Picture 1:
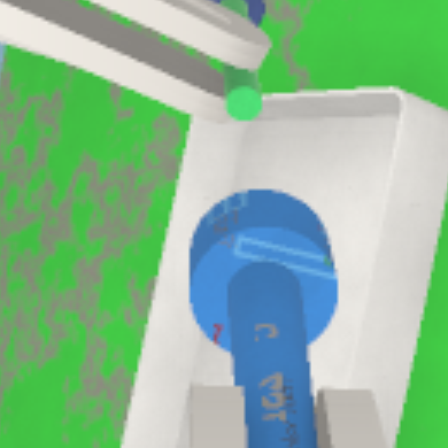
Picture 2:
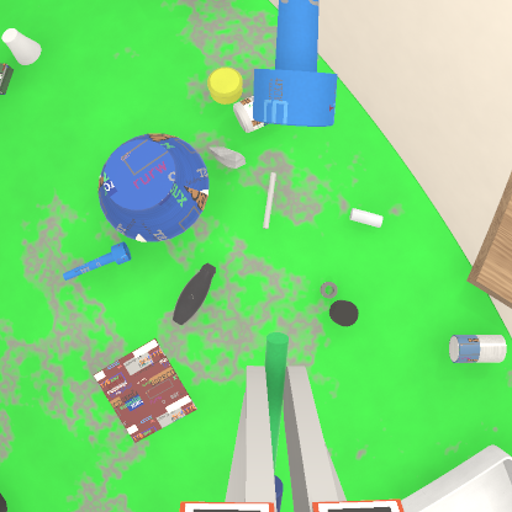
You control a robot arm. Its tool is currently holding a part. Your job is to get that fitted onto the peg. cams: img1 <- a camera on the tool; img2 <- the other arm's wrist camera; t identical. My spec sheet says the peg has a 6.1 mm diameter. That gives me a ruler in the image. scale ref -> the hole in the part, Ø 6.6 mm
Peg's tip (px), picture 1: [243, 104]
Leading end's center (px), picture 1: [260, 252]
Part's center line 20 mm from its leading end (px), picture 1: [267, 327]
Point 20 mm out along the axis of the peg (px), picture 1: [248, 147]
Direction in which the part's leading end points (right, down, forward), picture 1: [0.04, -0.53, 0.85]
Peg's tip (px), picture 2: [277, 338]
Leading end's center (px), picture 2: [293, 121]
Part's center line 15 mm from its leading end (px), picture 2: [296, 56]
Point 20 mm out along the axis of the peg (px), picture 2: [283, 269]
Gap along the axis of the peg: 56.7 mm
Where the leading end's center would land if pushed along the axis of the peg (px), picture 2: [278, 337]
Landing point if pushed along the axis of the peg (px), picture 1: [243, 104]

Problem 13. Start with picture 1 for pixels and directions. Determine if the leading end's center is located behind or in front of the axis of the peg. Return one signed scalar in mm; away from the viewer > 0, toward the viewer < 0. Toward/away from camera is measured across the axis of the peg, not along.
0.1
